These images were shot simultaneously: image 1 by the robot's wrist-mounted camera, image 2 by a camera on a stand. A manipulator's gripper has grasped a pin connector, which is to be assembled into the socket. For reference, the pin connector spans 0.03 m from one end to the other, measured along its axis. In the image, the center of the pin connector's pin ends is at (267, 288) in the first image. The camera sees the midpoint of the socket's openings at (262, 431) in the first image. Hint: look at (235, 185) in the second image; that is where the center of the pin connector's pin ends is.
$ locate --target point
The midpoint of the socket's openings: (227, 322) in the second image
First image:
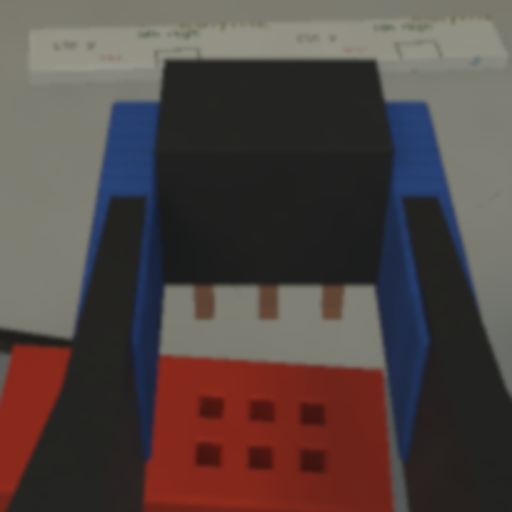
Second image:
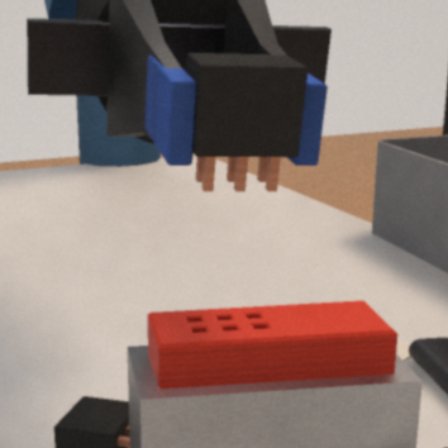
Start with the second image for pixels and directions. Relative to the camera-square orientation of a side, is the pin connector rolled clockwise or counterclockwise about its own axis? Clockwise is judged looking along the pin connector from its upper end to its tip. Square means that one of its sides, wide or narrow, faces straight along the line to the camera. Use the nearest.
Counterclockwise
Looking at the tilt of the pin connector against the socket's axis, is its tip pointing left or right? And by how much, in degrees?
Left, 4 degrees
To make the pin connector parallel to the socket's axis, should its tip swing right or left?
Right
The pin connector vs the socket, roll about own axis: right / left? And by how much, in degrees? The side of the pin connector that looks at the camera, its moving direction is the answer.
Right, 2 degrees
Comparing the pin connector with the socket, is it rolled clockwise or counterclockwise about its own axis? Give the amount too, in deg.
Counterclockwise, 2 degrees
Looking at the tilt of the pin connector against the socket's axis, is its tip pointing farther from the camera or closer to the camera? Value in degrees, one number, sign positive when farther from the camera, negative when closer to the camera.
4
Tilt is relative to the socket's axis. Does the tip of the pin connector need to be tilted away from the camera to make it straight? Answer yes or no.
no
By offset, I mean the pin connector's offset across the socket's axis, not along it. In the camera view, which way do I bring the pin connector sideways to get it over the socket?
To the left
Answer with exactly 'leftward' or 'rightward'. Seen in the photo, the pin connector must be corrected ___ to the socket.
leftward
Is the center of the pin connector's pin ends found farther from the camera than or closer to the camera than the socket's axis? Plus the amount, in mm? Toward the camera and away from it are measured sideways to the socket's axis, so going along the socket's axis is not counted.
Farther, 0.3 mm
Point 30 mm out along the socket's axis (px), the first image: (277, 316)
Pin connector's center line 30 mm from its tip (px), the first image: (272, 102)
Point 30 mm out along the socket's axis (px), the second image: (228, 209)
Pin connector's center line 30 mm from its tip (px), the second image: (246, 61)
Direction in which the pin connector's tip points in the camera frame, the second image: [-0.05, 0.90, 0.44]
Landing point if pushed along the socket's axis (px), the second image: (233, 321)
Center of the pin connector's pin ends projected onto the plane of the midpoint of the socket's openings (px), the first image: (251, 431)
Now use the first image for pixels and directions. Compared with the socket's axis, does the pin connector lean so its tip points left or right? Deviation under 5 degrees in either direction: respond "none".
none
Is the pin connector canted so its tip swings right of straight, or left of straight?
Right
